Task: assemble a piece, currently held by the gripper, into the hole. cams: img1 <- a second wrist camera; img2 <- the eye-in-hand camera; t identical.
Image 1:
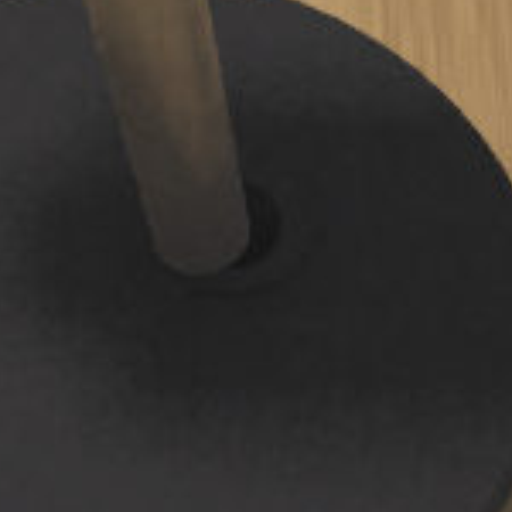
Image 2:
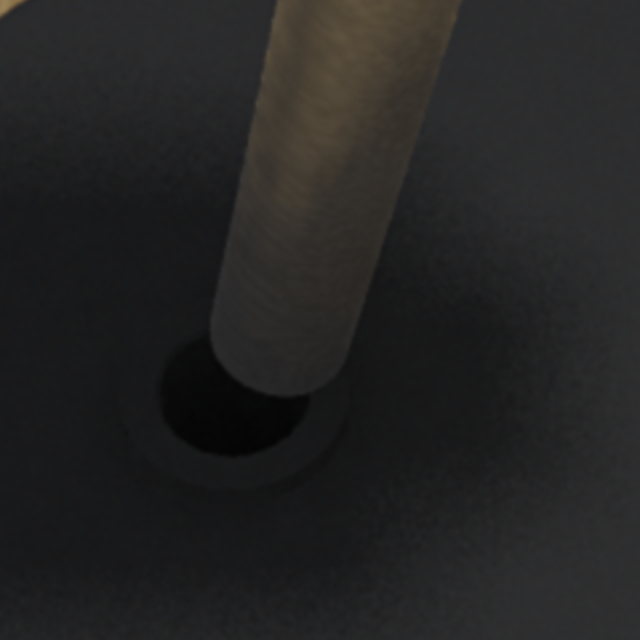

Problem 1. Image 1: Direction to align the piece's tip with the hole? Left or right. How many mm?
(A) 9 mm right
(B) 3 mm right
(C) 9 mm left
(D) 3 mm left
B
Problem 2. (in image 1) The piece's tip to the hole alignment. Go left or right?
Right
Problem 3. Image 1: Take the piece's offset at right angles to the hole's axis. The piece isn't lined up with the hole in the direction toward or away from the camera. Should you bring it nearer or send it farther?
Farther
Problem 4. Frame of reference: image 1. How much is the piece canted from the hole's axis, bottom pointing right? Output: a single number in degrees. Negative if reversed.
12
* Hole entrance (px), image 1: (230, 222)
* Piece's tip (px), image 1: (201, 234)
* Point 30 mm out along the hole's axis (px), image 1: (257, 46)
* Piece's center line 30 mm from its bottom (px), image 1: (157, 47)
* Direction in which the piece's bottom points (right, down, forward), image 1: [0.18, 0.46, 0.87]
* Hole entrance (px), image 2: (234, 389)
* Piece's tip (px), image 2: (279, 334)
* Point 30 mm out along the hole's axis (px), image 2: (196, 132)
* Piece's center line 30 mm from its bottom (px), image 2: (345, 89)
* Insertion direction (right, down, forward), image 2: [-0.01, 0.43, 0.90]
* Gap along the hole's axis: 3 mm
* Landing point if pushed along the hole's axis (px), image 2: (281, 354)
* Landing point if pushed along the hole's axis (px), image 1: (200, 247)
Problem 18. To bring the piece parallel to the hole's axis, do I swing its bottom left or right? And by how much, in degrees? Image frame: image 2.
Right, 11 degrees
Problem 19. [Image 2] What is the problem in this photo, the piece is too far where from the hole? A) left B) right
B
